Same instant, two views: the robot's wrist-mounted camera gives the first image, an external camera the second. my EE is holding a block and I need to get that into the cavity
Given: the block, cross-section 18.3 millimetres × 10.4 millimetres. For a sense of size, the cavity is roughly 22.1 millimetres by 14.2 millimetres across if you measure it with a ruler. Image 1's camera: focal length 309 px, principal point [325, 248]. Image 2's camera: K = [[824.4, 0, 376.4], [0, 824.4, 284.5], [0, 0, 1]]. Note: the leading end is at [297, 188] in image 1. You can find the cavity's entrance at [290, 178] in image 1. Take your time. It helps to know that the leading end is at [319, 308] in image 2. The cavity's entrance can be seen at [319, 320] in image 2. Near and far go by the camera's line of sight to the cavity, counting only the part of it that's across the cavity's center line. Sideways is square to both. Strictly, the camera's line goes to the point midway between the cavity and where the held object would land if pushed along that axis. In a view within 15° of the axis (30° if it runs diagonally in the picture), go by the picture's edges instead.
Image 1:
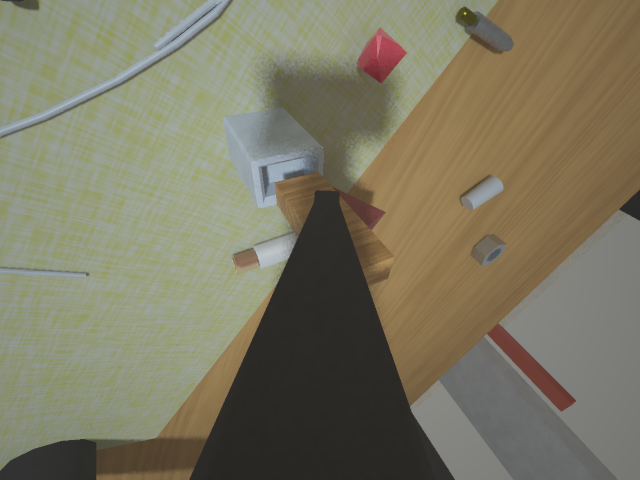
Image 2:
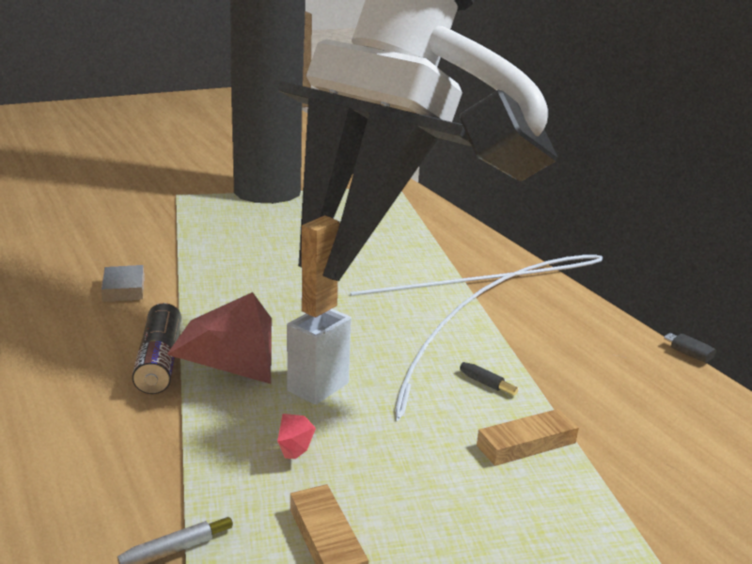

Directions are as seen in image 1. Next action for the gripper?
It's lined up and straight, so push it straight in.
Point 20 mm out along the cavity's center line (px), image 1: [310, 205]
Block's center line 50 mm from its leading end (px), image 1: [364, 275]
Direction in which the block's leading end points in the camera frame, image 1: [-0.45, -0.64, 0.62]
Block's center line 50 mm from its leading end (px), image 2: [320, 225]
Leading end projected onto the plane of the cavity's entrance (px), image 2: [319, 320]
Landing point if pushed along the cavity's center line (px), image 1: [290, 178]
